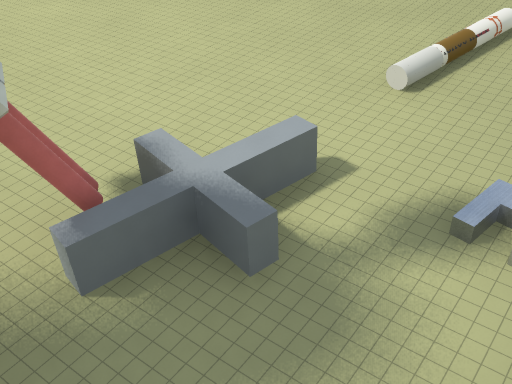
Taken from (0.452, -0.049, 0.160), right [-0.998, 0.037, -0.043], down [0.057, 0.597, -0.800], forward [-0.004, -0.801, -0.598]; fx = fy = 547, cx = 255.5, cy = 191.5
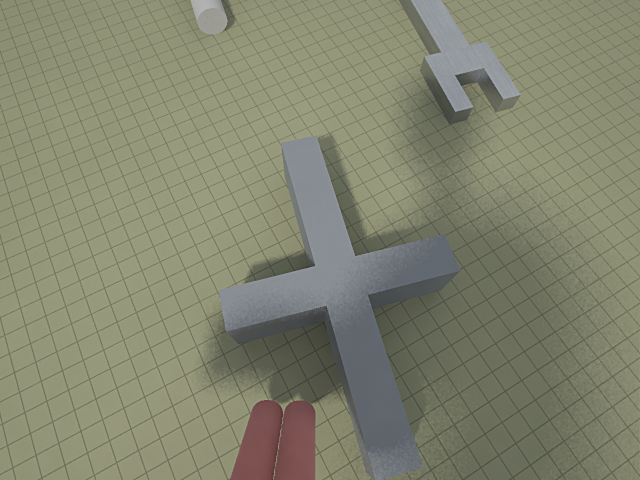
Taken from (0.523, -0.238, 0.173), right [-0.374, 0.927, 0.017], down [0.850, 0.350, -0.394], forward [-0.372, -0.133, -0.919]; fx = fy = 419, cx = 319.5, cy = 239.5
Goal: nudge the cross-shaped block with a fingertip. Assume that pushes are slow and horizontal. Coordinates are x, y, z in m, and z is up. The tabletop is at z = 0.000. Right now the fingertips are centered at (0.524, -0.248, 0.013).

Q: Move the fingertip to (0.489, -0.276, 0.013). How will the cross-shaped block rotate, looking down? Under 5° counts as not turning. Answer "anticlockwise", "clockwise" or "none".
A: clockwise
